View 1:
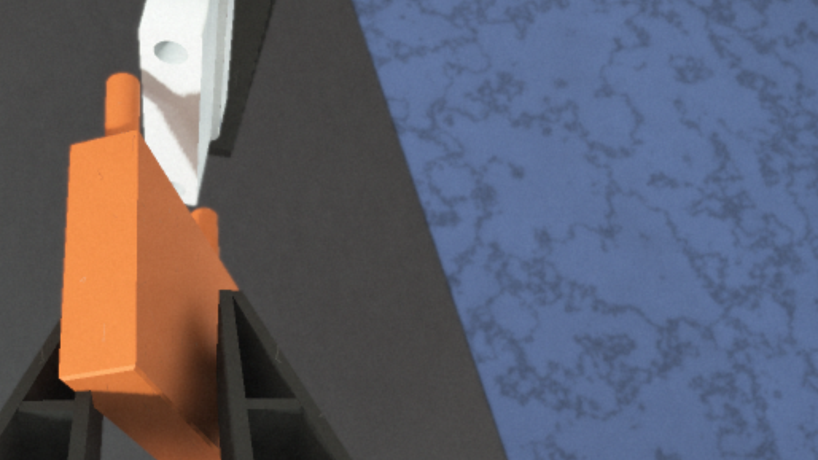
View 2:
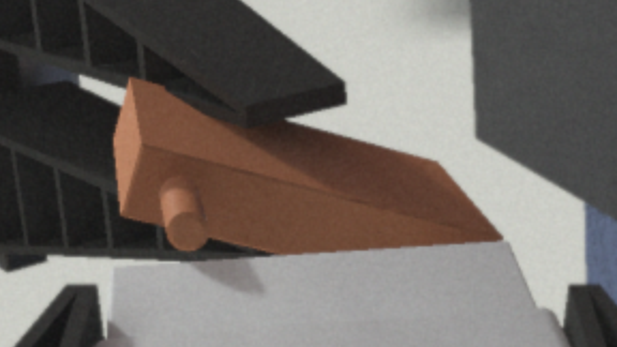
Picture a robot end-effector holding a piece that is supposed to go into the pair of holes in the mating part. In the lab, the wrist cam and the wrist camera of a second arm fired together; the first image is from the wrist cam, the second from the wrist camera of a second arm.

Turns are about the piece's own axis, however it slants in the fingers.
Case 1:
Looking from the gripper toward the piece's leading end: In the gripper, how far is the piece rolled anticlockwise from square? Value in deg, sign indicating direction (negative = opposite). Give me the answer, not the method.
21
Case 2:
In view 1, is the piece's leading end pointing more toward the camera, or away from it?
Away
